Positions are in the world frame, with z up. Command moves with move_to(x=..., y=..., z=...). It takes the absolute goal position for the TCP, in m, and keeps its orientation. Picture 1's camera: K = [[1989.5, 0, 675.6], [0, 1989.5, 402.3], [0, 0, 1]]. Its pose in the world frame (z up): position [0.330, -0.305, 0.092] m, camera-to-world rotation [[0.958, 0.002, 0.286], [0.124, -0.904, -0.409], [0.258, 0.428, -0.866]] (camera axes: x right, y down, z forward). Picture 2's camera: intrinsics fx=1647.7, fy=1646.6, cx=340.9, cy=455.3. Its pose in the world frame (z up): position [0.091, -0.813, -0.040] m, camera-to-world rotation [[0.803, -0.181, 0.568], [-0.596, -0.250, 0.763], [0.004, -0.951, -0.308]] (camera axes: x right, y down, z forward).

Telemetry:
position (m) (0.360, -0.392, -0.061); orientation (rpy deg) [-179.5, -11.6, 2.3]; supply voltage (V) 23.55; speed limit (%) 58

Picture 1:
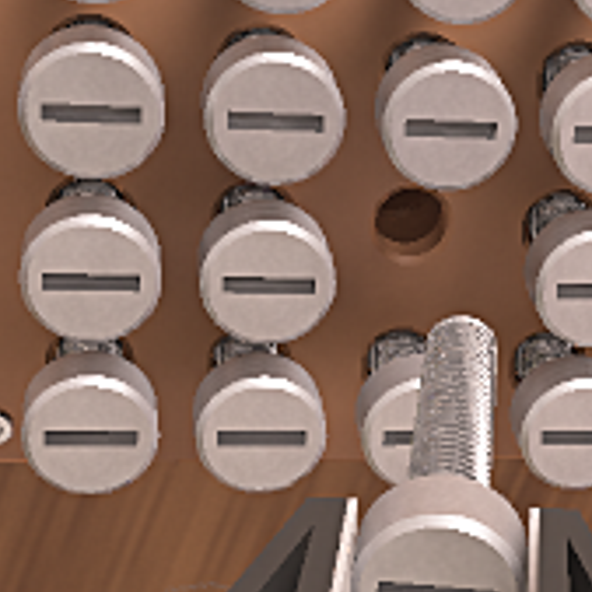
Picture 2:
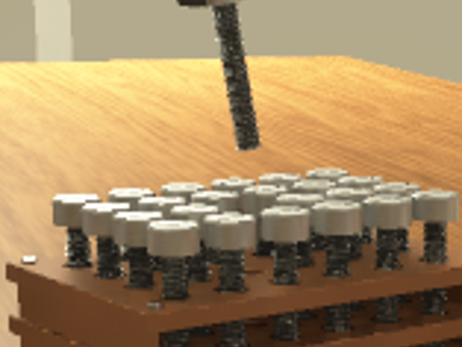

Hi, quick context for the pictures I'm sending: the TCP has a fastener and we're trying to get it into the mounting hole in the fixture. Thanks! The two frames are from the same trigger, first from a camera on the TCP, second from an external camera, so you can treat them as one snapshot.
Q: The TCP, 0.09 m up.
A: move_to(x=0.360, y=-0.392, z=0.029)
